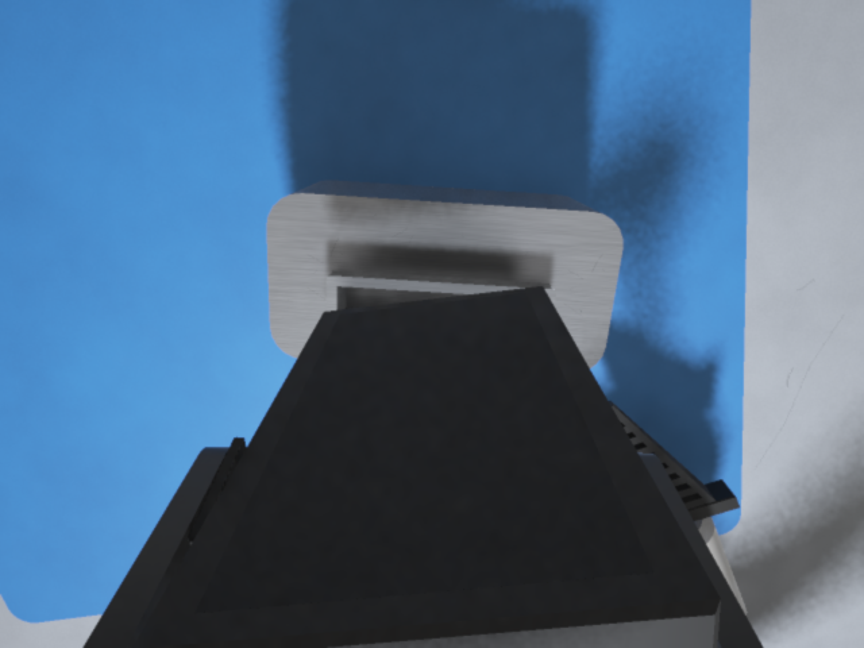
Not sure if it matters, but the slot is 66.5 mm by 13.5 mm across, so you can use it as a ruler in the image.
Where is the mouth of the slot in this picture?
(439, 312)
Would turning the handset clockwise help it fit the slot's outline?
Yes.
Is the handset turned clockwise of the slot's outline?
No.
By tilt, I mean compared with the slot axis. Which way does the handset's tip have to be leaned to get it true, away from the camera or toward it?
Away
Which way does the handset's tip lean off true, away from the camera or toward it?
Toward
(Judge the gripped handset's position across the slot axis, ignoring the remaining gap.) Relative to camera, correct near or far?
Far
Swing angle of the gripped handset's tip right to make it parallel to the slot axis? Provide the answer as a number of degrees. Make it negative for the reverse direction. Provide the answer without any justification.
-1
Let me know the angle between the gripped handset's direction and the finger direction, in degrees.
10°
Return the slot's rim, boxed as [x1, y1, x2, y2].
[336, 286, 545, 338]
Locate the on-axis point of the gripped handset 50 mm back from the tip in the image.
(432, 400)
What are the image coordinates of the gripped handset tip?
(434, 314)
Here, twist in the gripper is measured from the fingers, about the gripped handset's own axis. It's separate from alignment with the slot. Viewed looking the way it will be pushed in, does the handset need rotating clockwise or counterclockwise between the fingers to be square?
clockwise
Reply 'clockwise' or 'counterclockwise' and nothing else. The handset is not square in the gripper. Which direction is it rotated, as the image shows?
counterclockwise
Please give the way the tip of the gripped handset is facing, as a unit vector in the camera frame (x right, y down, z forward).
[0.01, -0.35, 0.94]
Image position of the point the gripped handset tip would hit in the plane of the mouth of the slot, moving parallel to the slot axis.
(434, 300)
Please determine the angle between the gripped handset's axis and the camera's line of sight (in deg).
21°
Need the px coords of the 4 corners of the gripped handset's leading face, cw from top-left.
(328, 313), (538, 288), (540, 316), (334, 340)
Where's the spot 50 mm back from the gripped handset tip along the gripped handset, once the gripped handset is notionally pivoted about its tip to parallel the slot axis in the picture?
(434, 392)
